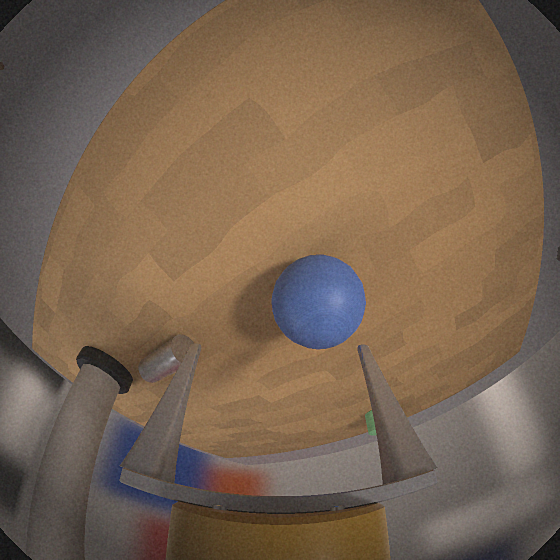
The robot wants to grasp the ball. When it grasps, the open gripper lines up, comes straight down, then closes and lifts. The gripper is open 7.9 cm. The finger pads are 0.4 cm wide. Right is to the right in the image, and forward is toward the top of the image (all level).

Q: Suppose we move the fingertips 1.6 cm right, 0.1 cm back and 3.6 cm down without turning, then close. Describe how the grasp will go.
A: It's held firmly, and lifts cleanly.

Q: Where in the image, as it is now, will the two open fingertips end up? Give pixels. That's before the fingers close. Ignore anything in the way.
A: [241, 302] and [367, 302]

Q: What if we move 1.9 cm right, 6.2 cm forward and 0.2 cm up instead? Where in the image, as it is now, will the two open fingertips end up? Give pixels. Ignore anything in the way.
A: [216, 229] and [437, 237]

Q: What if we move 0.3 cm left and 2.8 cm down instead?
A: [208, 308] and [342, 309]
